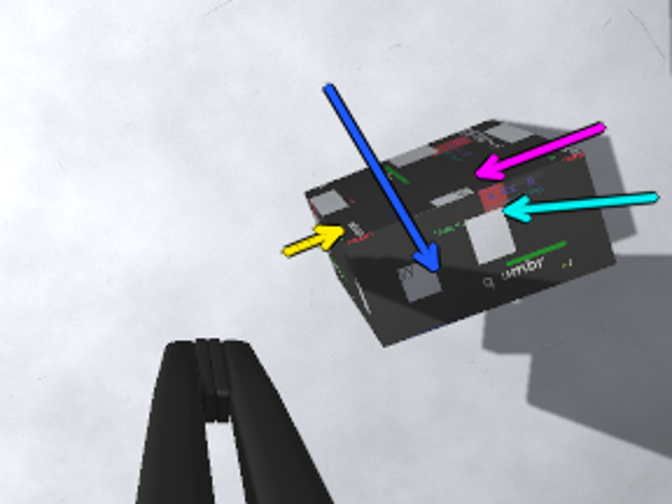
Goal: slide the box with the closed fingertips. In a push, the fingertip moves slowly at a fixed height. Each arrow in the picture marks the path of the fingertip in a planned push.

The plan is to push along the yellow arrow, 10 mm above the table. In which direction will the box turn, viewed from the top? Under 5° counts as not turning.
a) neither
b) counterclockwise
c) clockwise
a
